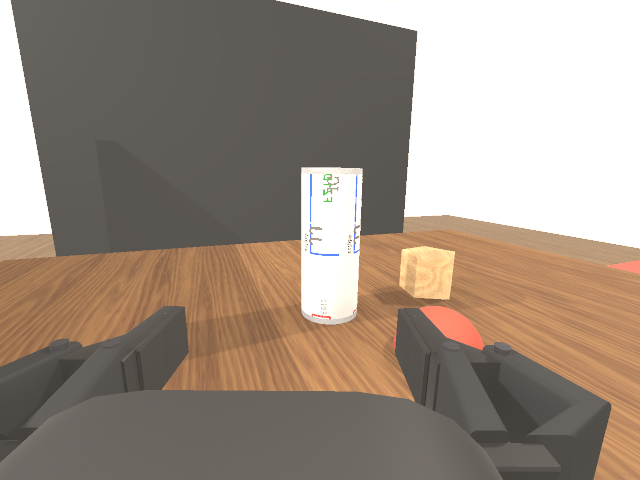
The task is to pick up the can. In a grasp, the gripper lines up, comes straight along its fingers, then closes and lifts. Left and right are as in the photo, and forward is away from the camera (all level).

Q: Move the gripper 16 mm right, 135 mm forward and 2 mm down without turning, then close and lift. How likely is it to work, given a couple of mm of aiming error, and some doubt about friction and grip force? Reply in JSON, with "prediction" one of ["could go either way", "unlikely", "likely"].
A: {"prediction": "unlikely"}

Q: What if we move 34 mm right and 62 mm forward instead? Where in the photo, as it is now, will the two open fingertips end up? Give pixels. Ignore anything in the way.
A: [286, 279] and [426, 280]

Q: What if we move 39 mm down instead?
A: [194, 412] and [390, 413]

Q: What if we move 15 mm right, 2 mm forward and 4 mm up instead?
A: [225, 318] and [432, 320]

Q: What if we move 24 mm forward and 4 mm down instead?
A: [209, 312] and [383, 313]

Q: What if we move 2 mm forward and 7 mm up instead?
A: [188, 311] and [395, 313]

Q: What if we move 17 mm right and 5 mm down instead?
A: [228, 341] and [435, 342]

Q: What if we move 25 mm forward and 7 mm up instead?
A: [207, 291] and [384, 293]
